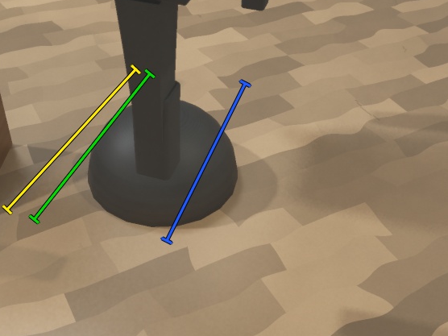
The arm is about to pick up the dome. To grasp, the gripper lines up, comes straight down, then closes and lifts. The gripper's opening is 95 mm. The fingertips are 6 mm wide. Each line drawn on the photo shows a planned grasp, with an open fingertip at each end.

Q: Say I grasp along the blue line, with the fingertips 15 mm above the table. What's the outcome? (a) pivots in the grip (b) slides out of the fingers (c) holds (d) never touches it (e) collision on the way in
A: b
